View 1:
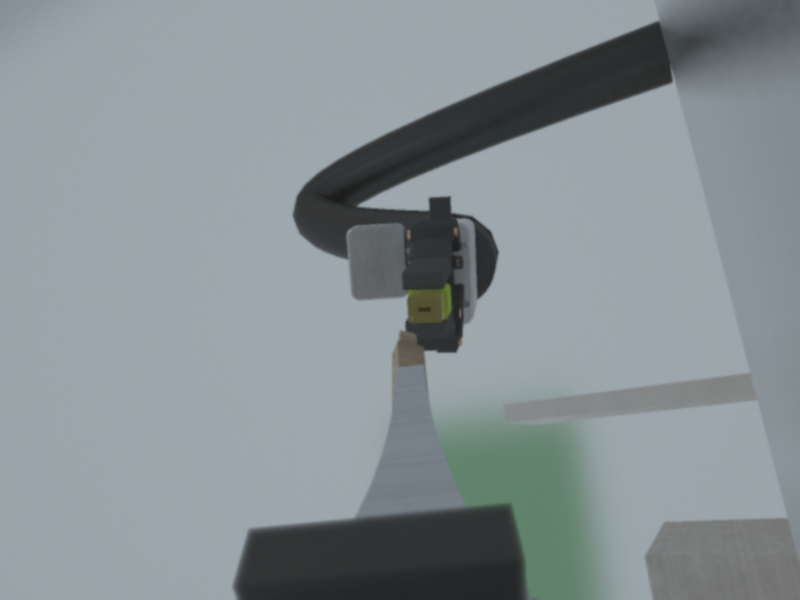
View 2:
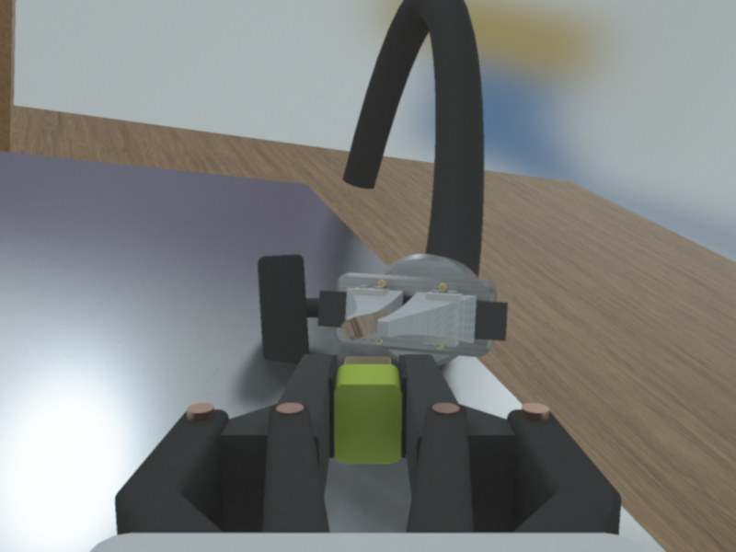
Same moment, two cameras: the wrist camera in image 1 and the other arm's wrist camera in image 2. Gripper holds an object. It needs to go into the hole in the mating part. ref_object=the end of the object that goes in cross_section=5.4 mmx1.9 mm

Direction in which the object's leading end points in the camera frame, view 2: [-0.25, -0.01, -0.97]
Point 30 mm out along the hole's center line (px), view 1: (413, 327)
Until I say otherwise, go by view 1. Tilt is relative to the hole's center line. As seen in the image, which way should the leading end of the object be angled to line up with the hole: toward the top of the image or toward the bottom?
bottom
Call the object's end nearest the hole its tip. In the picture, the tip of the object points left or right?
left
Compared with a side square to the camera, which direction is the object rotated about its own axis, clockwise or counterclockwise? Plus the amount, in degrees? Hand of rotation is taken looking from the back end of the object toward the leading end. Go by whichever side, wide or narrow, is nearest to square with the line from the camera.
Clockwise, 21°
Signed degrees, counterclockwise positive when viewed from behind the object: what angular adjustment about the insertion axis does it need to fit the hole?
+24
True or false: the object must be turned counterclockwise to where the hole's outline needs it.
True
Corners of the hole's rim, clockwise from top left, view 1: (417, 307), (430, 307), (431, 312), (418, 312)
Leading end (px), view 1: (407, 334)
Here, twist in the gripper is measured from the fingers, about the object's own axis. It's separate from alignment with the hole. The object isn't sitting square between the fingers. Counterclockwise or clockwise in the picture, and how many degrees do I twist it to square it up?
Counterclockwise, 26°
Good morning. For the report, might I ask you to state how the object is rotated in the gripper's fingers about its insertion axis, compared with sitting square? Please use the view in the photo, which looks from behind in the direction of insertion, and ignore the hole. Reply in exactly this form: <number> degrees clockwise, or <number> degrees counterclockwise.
26 degrees clockwise
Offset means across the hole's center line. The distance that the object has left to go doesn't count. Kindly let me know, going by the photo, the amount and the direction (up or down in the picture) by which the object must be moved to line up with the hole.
Down, 8 mm
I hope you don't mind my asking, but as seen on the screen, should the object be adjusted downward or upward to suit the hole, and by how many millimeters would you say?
Downward, 8 mm
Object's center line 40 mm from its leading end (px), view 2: (373, 323)
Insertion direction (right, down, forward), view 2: [0.00, 0.17, -0.99]
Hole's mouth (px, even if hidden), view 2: (367, 384)
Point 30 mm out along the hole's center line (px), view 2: (367, 349)
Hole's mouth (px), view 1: (424, 309)
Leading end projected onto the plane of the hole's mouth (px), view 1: (435, 291)
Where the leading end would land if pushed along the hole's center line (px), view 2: (336, 404)
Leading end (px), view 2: (345, 331)
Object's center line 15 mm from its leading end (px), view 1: (408, 360)
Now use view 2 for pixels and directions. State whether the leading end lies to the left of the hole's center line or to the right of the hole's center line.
Left
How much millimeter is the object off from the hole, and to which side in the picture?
8 mm to the left
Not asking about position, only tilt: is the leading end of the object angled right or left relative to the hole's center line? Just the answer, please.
Left
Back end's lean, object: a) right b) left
a
